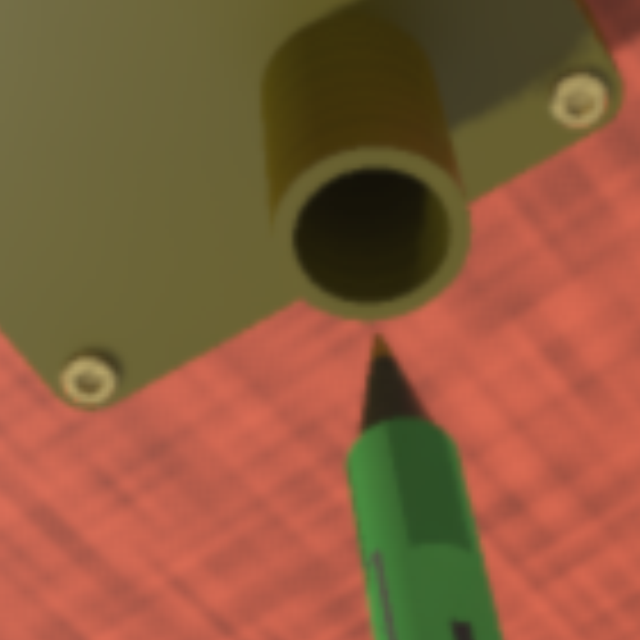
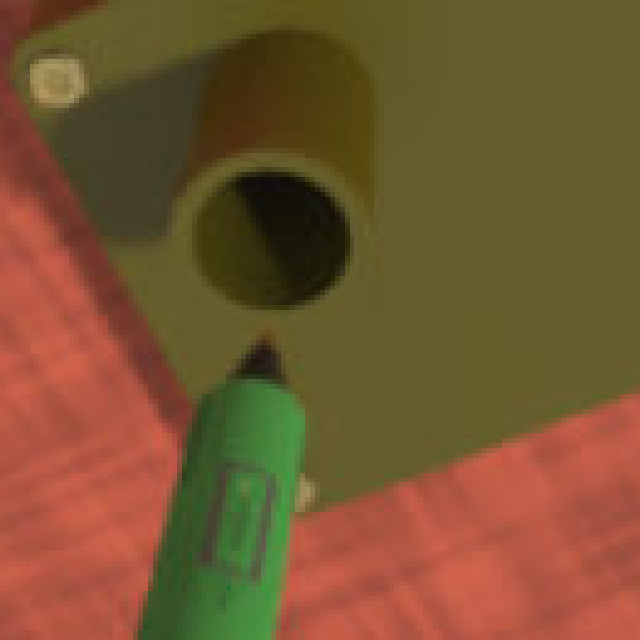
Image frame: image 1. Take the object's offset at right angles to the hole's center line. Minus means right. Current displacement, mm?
1.0 mm
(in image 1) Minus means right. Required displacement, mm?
-1.0 mm
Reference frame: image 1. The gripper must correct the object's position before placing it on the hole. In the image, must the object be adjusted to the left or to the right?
To the right
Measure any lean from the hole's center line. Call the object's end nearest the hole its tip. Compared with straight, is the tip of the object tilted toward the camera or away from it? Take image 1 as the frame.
The tip is tilted 3.3° toward the camera.
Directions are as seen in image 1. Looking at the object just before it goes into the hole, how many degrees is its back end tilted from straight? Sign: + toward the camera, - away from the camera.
-3.3°
